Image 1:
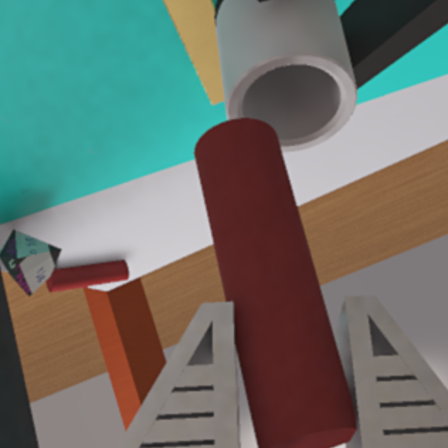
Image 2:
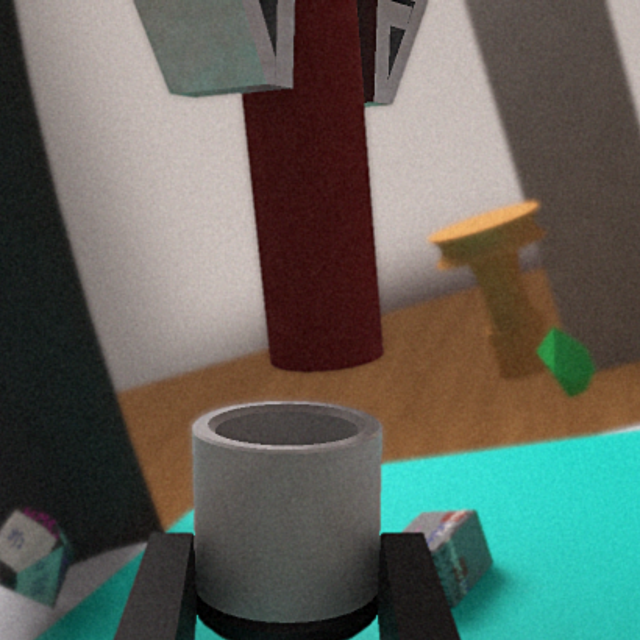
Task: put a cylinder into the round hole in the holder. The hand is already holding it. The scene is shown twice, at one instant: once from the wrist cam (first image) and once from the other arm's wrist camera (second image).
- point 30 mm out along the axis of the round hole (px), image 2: (287, 197)
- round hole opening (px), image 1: (292, 108)
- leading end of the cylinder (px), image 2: (326, 356)
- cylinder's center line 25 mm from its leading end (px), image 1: (264, 261)
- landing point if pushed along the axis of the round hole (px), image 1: (232, 120)

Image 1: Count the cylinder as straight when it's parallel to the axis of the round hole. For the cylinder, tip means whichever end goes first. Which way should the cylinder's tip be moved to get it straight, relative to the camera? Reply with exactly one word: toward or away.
away

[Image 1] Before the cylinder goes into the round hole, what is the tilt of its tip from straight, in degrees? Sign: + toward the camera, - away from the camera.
+4°
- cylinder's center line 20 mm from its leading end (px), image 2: (313, 216)
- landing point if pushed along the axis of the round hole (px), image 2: (326, 404)
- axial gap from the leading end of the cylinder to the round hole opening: 7.0 mm
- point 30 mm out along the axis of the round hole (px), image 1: (316, 237)

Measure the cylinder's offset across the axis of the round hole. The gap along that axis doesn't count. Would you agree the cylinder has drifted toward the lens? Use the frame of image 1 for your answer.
No

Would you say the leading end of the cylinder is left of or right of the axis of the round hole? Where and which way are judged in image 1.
left

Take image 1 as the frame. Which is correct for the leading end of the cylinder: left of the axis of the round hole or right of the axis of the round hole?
left
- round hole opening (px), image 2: (287, 423)
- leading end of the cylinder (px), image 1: (236, 148)

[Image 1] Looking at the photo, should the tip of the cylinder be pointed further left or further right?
It should be pointed further right.

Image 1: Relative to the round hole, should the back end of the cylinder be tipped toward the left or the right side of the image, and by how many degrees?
Toward the left side, 5 degrees

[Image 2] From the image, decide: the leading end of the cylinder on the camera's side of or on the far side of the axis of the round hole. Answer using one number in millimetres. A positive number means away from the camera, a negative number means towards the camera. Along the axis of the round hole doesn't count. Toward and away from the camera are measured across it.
10.5

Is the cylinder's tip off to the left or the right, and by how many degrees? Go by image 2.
The right, 6°
